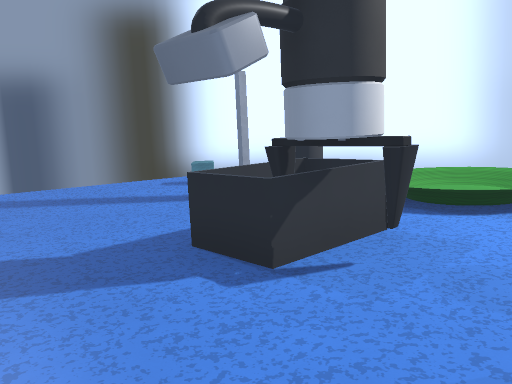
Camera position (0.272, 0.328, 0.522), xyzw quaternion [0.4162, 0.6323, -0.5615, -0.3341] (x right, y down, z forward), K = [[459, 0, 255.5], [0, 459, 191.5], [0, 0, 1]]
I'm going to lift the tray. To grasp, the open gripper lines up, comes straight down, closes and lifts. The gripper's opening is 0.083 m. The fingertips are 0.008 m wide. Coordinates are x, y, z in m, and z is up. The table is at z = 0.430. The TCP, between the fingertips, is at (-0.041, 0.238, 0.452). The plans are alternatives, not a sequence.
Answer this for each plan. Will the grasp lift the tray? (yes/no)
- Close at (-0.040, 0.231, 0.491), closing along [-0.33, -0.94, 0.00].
no
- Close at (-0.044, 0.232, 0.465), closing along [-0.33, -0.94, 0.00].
yes
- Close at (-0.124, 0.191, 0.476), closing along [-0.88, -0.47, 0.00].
yes
